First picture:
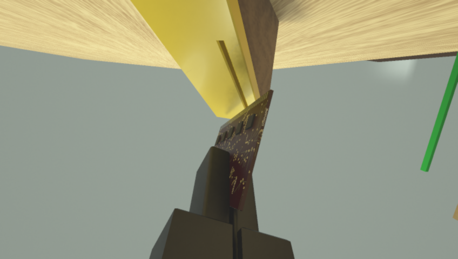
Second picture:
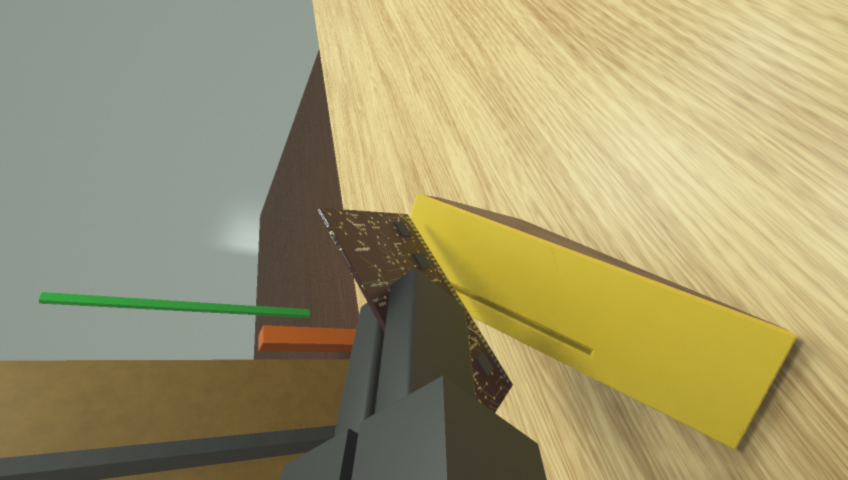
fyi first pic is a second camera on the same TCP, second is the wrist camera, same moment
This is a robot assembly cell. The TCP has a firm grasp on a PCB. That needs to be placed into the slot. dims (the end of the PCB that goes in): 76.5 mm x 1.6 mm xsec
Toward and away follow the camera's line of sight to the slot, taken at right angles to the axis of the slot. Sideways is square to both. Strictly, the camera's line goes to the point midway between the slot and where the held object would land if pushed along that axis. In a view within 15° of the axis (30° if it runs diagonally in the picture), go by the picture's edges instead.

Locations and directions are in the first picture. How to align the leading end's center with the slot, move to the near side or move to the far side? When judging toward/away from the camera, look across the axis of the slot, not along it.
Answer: Near side
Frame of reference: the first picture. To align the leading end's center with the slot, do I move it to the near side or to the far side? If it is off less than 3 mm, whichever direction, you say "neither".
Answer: Near side
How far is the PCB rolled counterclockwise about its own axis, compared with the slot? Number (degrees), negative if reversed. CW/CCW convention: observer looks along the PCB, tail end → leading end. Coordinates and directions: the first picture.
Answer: -35
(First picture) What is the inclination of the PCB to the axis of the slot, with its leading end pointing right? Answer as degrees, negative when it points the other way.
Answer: 1
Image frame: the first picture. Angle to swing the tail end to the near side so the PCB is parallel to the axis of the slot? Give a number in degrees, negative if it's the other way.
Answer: -1
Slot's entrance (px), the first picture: (239, 91)
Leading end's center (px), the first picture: (240, 113)
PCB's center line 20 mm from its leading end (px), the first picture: (230, 143)
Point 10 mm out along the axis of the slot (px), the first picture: (235, 106)
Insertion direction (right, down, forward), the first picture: [0.26, -0.92, 0.30]
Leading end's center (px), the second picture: (456, 295)
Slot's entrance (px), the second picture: (491, 305)
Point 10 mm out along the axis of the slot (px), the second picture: (483, 310)
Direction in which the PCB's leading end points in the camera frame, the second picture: [0.44, -0.02, 0.90]
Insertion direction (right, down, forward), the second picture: [0.47, -0.02, 0.88]
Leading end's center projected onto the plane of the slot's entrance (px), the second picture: (464, 291)
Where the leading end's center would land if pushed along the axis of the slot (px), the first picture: (243, 101)
